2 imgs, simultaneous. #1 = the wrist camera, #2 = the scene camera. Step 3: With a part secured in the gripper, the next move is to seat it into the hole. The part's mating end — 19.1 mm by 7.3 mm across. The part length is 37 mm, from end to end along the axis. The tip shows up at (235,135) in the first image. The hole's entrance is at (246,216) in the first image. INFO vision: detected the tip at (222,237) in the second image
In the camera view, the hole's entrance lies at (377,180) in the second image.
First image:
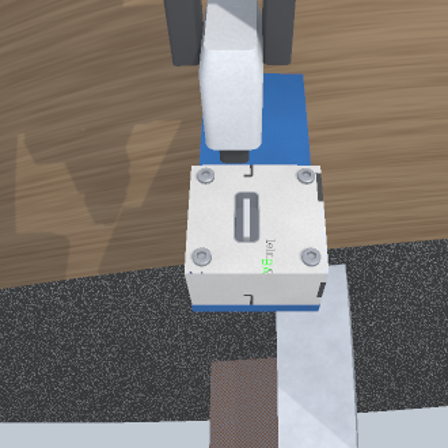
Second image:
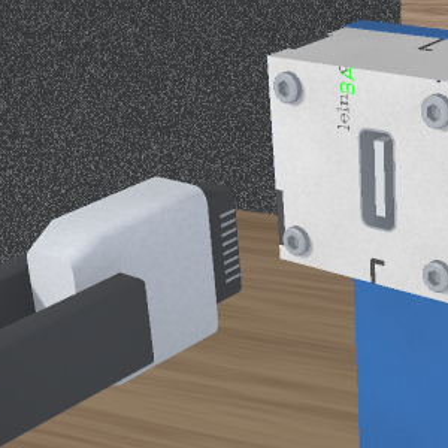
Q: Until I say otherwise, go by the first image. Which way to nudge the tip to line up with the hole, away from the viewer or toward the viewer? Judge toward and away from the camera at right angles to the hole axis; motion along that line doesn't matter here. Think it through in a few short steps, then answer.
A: The first image: tip at (235,135), hole at (246,216)
The second image: tip at (222,237), hole at (377,180)
Let g be the gap along the axis, d the offset away from the first image's camera, and s the offset to the right in the first image
s ≈ -2.9 mm
In the first image it looks 21.2 mm out along the axis: 0.54 g + 0.84 d + 0.01 s = 21.2
In the second image it looks -3.1 mm across the axis (down is positive): 0.87 d - 0.49 s = -3.1
Solving: g = 47.4 mm, d = -5.2 mm
=> away

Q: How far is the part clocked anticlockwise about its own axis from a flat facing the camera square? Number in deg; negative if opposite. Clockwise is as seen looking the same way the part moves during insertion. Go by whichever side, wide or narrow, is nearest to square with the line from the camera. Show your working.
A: Across its tip, its midline runs from (220,135) to (249,135)
Square to the camera, that would run from (220,135) to (249,134)
So it's rolled about 2° clockwise
=> -2

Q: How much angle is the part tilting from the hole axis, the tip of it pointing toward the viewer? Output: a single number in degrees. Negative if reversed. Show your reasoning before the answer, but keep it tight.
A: Tip at (235,135)
30 mm back along its center line: (232,45)
If it were straight, that would be at (232,45)
The difference has a component of 0.0 px away from the viewer
At about 2.83 px/mm, that's 0.0 / 2.83 = 0.0 mm
Its tail end leans asin(0.0 / 30) = 0° that way
=> 0

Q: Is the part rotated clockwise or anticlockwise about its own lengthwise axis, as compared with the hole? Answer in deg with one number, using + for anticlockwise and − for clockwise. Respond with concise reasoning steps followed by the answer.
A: Across its tip, its midline runs from (220,135) to (249,135)
Matched to the hole, that would run from (220,135) to (249,135)
So it's rolled about 0°
=> 0

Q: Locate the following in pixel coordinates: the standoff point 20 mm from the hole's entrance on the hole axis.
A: (246,181)

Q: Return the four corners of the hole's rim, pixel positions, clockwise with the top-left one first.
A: (235,192), (258,192), (258,241), (234,241)

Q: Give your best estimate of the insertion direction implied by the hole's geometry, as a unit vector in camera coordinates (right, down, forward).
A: [0.00, 0.36, 0.93]

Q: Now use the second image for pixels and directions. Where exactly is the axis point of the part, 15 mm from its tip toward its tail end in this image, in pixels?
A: (160,267)

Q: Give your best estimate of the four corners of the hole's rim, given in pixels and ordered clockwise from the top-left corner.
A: (359,128), (392,134), (394,231), (362,224)

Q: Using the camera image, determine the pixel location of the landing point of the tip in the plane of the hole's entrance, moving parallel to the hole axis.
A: (388,156)

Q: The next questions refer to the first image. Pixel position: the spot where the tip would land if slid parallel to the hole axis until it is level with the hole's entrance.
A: (238,229)
